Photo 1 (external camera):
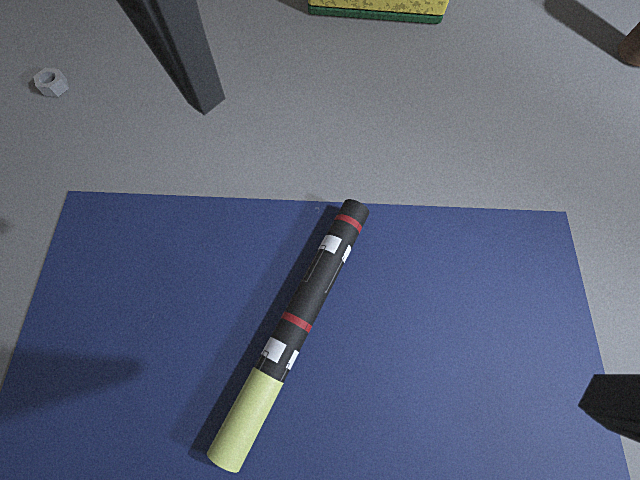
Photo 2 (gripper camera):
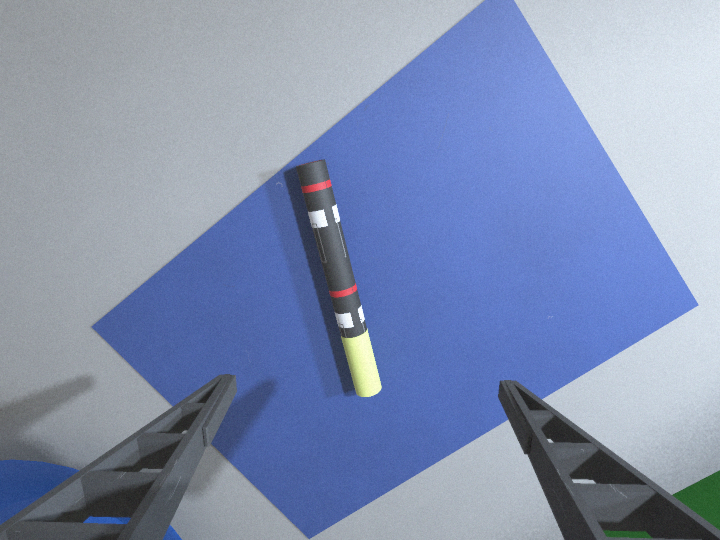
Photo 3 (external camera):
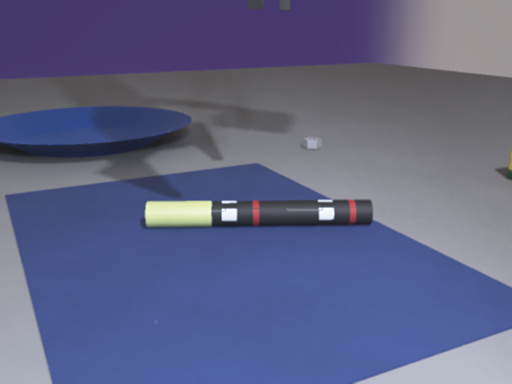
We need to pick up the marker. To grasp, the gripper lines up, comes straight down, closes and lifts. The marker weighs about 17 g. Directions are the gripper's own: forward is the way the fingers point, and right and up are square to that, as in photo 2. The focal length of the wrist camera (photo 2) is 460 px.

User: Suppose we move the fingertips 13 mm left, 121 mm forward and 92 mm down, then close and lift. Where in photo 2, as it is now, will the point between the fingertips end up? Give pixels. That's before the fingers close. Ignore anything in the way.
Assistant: (345, 408)

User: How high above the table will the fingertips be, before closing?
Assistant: 8 mm

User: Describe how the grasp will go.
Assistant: The fingers miss it, and close on air.

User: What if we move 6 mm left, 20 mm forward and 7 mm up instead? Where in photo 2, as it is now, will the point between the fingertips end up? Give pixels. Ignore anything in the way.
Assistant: (349, 337)

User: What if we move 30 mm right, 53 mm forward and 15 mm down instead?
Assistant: (437, 350)
